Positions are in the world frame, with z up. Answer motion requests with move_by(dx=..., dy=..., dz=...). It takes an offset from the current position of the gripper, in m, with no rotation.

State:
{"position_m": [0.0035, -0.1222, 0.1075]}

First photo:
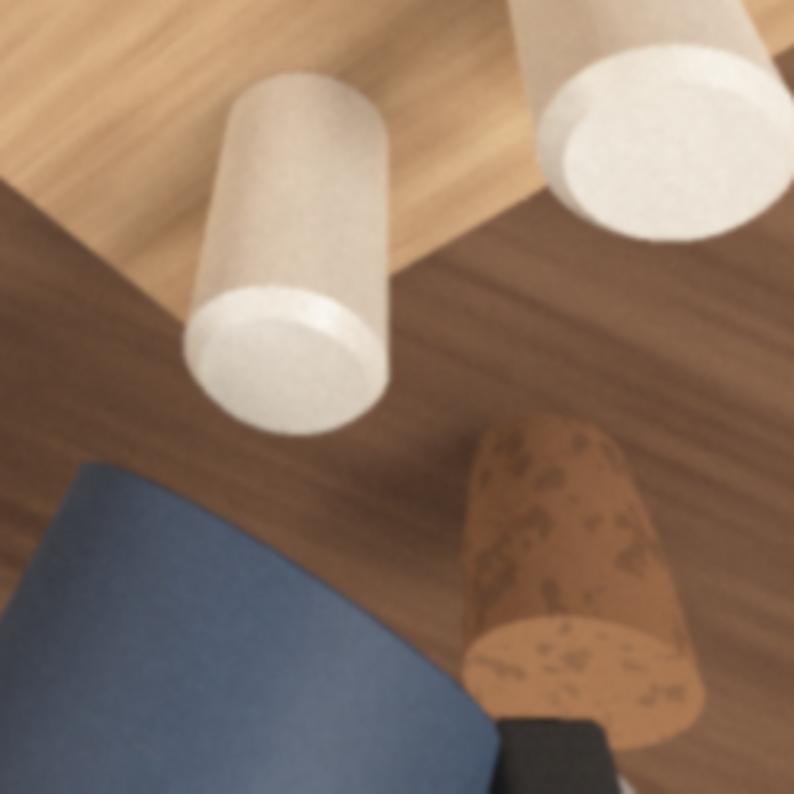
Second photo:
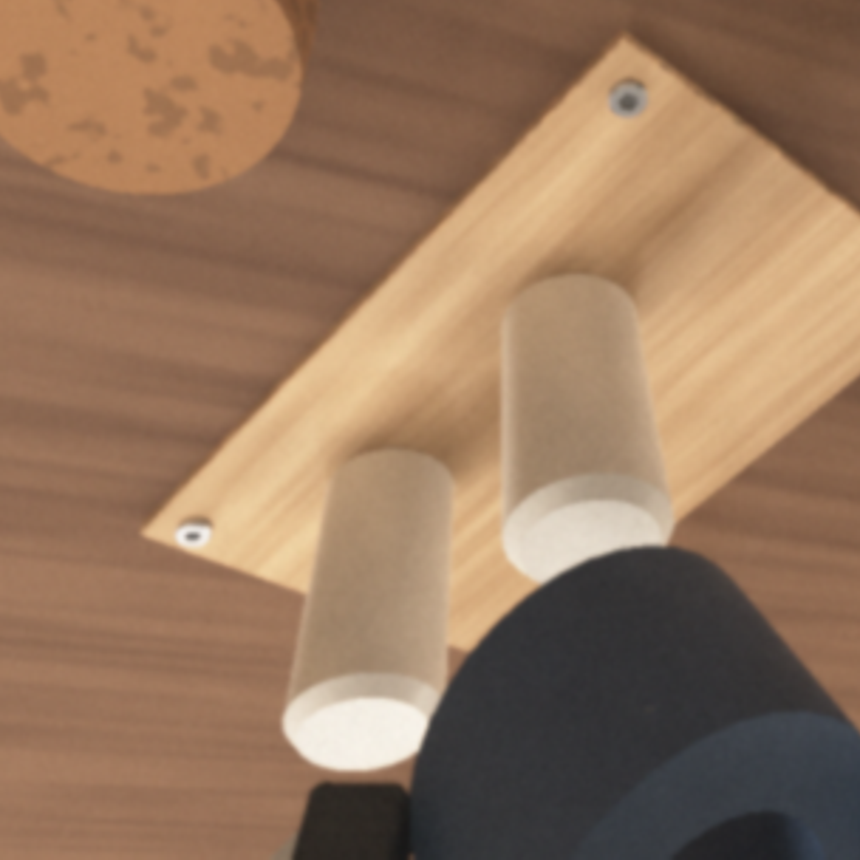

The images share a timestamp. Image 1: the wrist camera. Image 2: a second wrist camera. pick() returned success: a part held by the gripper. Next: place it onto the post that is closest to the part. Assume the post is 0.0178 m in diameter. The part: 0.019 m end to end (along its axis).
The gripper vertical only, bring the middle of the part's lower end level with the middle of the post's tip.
move_by(dx=0.0000, dy=0.0000, dz=-0.0164)
